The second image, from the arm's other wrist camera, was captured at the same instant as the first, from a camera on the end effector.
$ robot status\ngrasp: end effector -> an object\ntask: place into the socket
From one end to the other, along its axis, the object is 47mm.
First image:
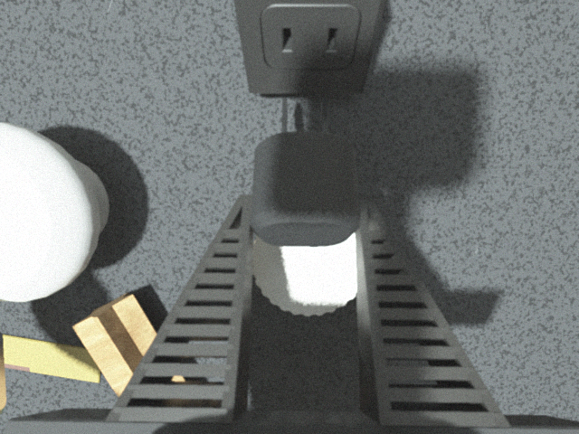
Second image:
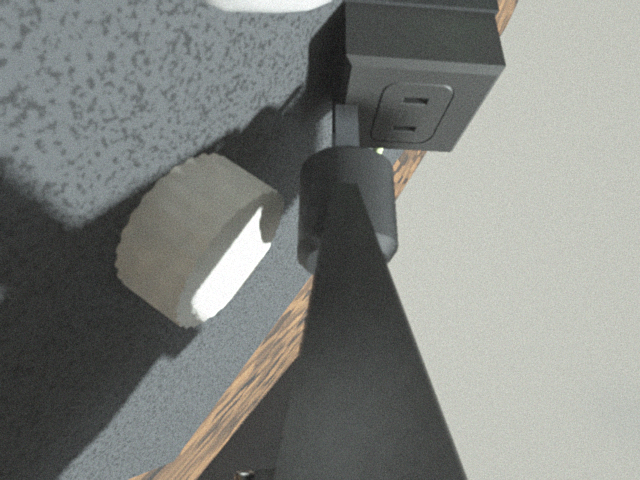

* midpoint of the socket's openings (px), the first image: [309, 40]
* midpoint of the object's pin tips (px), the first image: [304, 103]
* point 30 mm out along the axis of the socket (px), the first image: [310, 128]
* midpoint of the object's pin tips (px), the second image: [343, 120]
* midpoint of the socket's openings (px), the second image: [408, 116]
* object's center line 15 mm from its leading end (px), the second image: [344, 161]
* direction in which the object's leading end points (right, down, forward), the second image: [0.01, -0.93, 0.38]
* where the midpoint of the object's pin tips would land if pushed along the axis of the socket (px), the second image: [343, 109]
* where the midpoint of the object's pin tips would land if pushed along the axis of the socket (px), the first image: [304, 93]

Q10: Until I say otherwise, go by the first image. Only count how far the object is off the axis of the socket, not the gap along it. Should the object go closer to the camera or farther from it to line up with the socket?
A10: Closer

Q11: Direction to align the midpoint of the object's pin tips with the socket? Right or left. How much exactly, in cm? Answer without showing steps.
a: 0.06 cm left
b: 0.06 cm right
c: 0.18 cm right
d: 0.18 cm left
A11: c

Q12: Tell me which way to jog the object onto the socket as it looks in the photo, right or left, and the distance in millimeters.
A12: Right, 1.8 millimeters

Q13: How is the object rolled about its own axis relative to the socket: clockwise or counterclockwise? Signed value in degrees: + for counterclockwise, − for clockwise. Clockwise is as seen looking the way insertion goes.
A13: 0.2
